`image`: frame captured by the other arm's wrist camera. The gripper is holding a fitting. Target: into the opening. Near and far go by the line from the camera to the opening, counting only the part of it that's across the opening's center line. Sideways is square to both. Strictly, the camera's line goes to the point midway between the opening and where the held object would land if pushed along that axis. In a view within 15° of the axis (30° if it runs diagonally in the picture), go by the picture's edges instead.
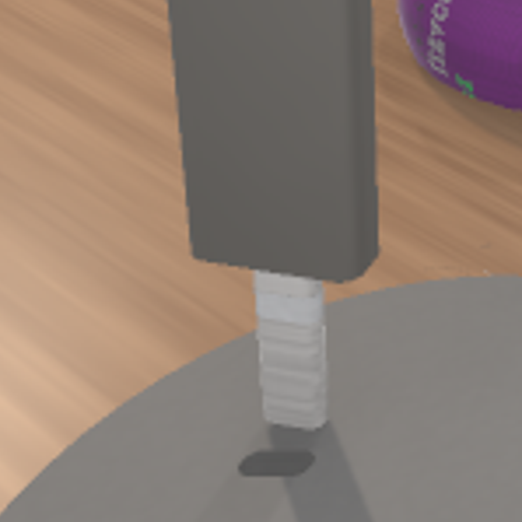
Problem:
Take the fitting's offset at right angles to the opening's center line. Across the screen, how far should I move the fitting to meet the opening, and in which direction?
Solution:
1.3 mm to the left
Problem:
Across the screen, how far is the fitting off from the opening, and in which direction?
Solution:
1.3 mm to the right
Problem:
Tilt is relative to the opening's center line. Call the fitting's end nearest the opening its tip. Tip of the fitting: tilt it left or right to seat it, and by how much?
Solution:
Right by 5°
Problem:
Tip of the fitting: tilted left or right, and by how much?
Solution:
Left by 5°
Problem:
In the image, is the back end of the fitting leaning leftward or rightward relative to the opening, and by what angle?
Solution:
Rightward, 5°
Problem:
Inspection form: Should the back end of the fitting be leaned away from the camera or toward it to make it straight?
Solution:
The back end should be leaned 4° away from the camera.
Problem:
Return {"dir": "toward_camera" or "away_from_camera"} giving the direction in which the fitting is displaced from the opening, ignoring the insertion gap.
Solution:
{"dir": "away_from_camera"}
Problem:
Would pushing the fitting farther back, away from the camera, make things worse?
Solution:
Yes
